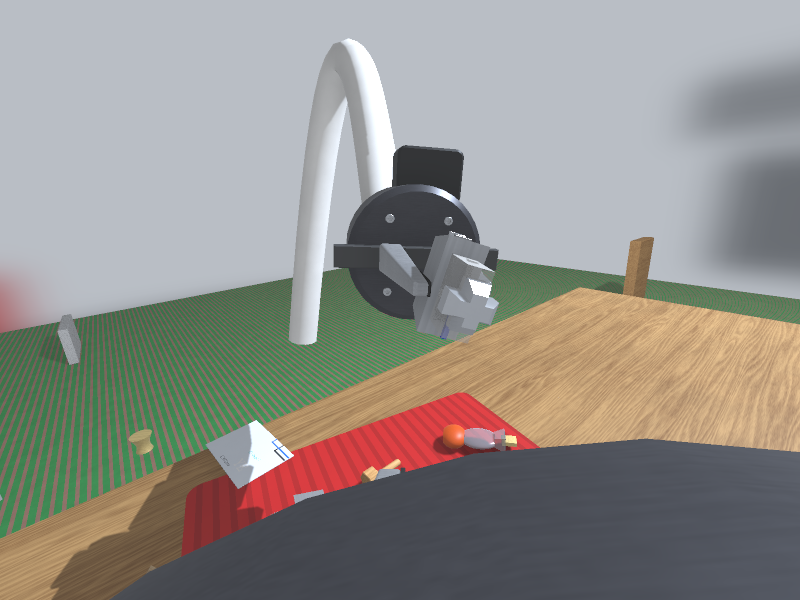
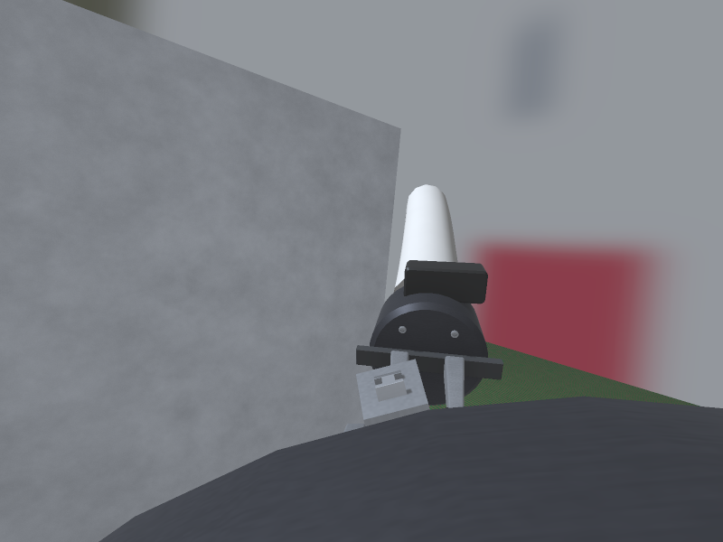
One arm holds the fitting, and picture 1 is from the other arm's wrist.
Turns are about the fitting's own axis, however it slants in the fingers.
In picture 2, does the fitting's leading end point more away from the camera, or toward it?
Away

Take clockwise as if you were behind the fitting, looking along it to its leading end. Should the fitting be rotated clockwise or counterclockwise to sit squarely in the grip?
Clockwise

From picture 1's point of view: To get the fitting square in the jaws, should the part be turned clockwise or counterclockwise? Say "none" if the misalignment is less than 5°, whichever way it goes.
Counterclockwise

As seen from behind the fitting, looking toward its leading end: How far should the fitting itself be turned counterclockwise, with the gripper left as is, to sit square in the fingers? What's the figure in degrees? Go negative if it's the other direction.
-14

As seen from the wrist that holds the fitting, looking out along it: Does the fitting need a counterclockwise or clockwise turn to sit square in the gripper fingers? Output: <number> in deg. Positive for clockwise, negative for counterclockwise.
+14
